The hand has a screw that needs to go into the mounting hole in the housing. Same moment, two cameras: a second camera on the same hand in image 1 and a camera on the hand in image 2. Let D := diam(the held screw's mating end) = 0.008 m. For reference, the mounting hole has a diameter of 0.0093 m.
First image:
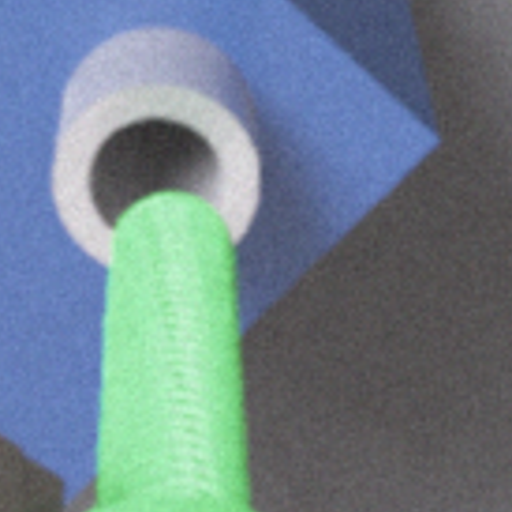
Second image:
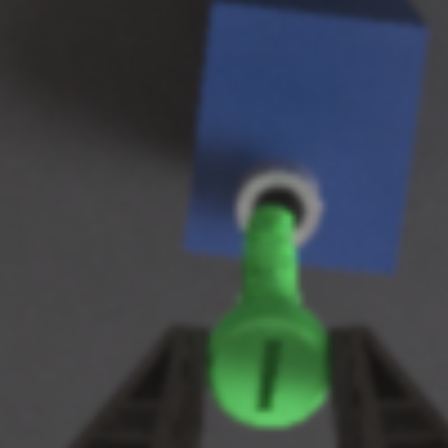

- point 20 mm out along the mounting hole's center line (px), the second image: [275, 246]
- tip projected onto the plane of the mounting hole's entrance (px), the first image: [174, 191]
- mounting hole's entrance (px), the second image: [278, 211]

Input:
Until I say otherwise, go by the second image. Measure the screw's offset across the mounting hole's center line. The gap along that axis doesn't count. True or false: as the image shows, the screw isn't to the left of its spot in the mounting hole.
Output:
False

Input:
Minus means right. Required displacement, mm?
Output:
-1.4 mm
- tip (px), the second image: [268, 227]
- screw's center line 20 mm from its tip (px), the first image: [172, 381]
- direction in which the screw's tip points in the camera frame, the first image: [0.00, -0.50, 0.87]
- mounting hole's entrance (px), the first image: [156, 182]

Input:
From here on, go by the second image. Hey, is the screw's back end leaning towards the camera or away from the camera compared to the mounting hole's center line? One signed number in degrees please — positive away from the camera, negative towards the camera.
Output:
3

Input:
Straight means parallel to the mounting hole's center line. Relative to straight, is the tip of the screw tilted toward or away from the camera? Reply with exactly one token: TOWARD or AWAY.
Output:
TOWARD
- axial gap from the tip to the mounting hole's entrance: 9.2 mm
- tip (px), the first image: [173, 249]
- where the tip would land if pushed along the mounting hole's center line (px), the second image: [270, 212]
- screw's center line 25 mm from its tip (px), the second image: [268, 285]

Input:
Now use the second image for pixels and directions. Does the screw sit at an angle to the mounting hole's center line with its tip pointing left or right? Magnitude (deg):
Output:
2° left

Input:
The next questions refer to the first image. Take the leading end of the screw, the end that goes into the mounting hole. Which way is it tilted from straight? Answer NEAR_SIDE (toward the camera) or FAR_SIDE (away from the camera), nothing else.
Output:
FAR_SIDE
